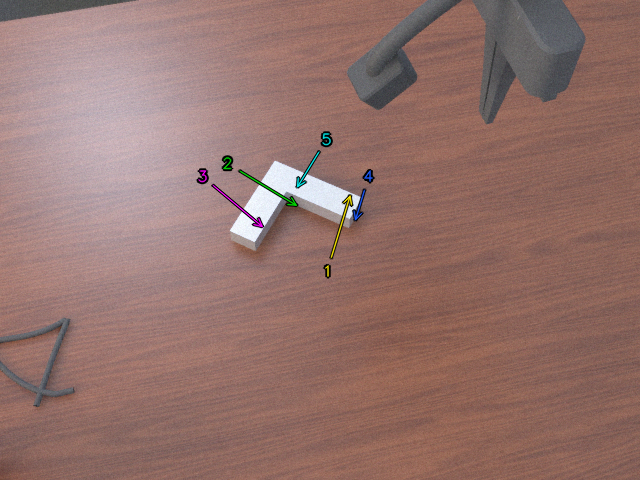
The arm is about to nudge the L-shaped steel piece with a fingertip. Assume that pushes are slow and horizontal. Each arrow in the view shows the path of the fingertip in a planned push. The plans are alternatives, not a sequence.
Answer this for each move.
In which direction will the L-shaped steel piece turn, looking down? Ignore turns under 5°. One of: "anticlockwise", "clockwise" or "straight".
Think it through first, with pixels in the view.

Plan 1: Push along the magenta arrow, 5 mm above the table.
Center of mass: [290, 202]
Path: [213, 185] to [262, 226]
Looking along the push, its line passes 37 mm right of the center of mass.
Pushing on the right turns it counterclockwise.
Answer: anticlockwise

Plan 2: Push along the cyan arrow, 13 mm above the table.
Center of mass: [290, 202]
Path: [319, 151] to [297, 186]
Looking along the push, its line passes 1 mm right of the center of mass.
That leaves almost no lever to turn it.
Answer: straight
